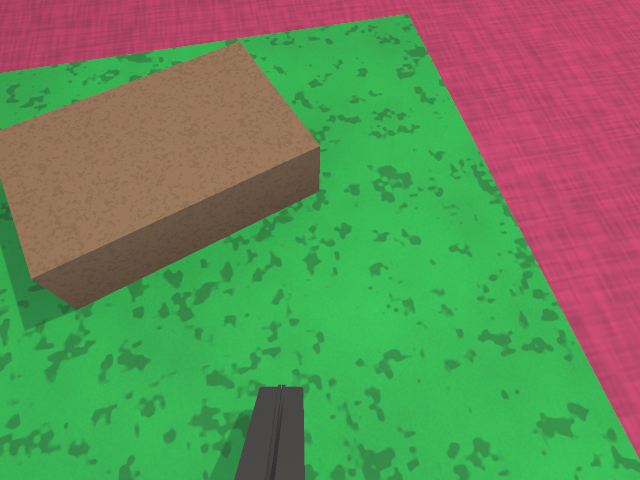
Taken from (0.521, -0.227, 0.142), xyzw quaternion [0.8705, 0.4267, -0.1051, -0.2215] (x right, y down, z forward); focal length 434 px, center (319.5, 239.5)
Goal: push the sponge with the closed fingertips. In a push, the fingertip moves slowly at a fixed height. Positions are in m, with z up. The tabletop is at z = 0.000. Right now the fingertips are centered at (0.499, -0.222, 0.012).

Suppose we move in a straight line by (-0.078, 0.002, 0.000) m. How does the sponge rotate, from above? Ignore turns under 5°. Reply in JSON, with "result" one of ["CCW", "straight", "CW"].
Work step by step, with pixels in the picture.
The push goes from (282, 395) to (158, 207).
In the picture, it goes mostly up.
The center of mass is at (164, 165).
The push's line passes left of the center of mass.
Pushing up, left of the center of mass, turns it clockwise.
Answer: {"result": "CW"}

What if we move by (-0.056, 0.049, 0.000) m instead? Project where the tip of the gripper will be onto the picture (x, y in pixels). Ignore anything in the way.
(302, 182)

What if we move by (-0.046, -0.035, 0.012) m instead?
(79, 330)
